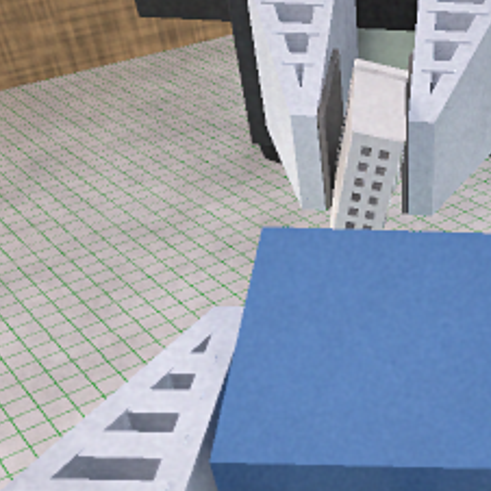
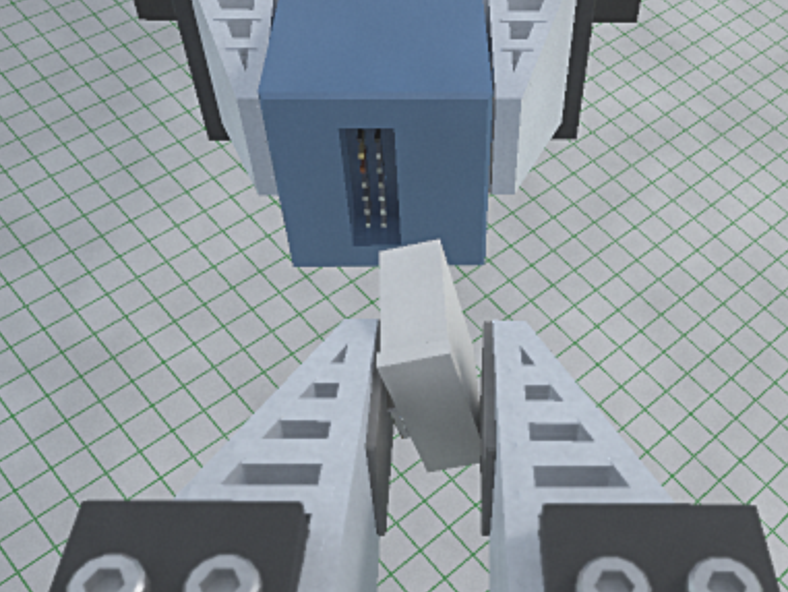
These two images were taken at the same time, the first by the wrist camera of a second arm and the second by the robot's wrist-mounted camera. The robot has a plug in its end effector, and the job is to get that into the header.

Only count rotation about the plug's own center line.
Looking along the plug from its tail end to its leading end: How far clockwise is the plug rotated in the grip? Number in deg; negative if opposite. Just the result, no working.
-13
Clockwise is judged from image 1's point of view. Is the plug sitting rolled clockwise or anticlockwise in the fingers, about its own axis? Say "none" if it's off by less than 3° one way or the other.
clockwise
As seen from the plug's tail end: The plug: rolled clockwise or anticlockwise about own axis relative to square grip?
anticlockwise
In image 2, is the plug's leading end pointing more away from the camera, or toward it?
away
